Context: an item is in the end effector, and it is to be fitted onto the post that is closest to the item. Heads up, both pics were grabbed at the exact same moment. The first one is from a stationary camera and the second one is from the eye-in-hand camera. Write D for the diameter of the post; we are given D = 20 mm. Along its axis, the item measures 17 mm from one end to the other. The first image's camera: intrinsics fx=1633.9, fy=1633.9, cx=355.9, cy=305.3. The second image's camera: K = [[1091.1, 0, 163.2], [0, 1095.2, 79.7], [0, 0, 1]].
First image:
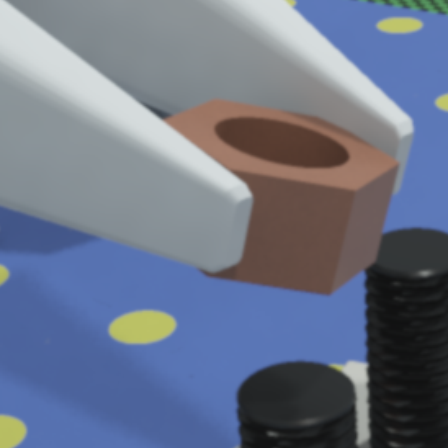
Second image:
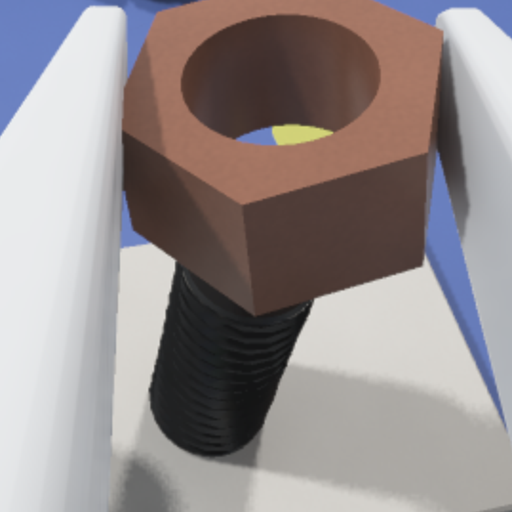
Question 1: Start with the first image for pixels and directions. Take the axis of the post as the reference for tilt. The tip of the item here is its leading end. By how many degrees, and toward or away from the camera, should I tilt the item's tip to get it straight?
4 degrees, away from the camera.

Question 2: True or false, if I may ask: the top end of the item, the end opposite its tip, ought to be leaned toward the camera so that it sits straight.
True

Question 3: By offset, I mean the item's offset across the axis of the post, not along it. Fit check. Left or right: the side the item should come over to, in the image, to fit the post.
Right

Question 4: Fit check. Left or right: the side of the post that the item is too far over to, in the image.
Left

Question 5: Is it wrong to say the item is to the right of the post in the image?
Yes

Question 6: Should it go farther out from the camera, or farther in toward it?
Farther in toward the camera, 3.9 mm.

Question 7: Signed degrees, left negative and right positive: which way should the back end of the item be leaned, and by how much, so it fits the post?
-15°

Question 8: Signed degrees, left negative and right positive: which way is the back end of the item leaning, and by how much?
+15°

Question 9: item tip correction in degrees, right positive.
15
